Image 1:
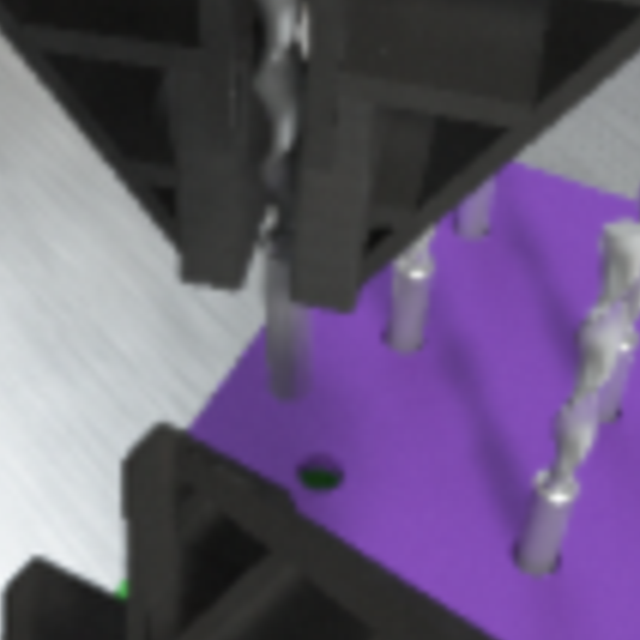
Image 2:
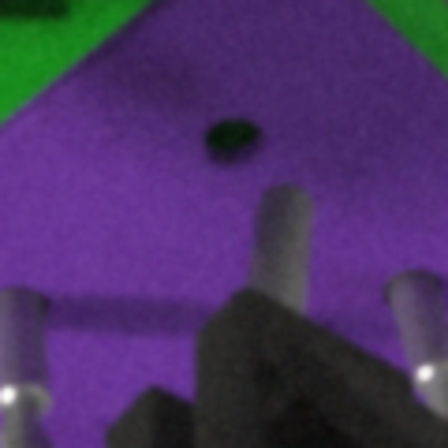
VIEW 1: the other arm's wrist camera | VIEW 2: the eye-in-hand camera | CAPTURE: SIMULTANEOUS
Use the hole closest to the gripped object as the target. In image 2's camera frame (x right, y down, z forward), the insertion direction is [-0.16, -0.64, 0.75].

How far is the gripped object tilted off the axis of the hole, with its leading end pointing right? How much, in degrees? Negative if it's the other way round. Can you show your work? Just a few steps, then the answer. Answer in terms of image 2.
Leading end at x=286, y=206
10 mm back along its center line: x=278, y=274
If it were straight, that would be at x=307, y=293
The difference has a component of 24.9 px left
At about 13.53 px/mm, that's 24.9 / 13.53 = 1.8 mm
Its tail end leans asin(1.8 / 10) = 10° that way, so its leading end points right
Final answer: +10

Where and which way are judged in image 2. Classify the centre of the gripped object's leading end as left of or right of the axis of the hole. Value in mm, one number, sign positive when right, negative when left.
+3.0

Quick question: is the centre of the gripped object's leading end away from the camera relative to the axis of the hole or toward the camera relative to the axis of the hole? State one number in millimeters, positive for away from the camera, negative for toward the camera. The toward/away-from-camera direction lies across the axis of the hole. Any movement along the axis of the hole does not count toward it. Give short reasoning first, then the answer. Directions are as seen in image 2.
Image 2: leading end at x=286, y=206, hole at x=233, y=144
Image 1: leading end at x=289, y=386, hole at x=320, y=472
Let g be the gap along the axis, d the offset away from image 2's camera, and s the offset to the right in image 2
s ≈ 3.0 mm
In image 2 it looks 5.6 mm out along the axis: 0.64 g + 0.77 d - 0.01 s = 5.6
In image 1 it looks -4.3 mm across the axis (right is positive): 0.76 d - 0.65 s = -4.3
Solving: g = 12.5 mm, d = -3.1 mm
Final answer: -3.1

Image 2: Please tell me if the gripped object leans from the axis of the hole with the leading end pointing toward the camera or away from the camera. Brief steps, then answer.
Leading end at x=286, y=206
10 mm back along its center line: x=278, y=274
If it were straight, that would be at x=307, y=293
The difference has a component of 20.8 px toward the camera
At about 9.68 px/mm, that's 20.8 / 9.68 = 2.1 mm
Its tail end leans asin(2.1 / 10) = 12° that way, so its leading end points away from the camera
Final answer: away
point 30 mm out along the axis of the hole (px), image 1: x=343, y=265
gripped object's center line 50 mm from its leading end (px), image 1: x=279, y=60
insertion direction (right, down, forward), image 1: [0.00, 0.72, 0.70]
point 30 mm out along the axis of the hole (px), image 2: x=291, y=402
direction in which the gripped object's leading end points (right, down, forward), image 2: [0.06, -0.50, 0.86]
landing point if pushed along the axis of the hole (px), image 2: x=261, y=108
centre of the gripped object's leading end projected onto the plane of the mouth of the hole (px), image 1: x=282, y=466

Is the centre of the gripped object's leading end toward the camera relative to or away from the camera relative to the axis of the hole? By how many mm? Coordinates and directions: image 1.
away, 0.4 mm

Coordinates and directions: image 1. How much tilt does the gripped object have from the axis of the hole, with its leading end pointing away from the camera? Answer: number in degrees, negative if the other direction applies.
+16

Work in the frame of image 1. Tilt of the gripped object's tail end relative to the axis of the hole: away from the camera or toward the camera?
toward
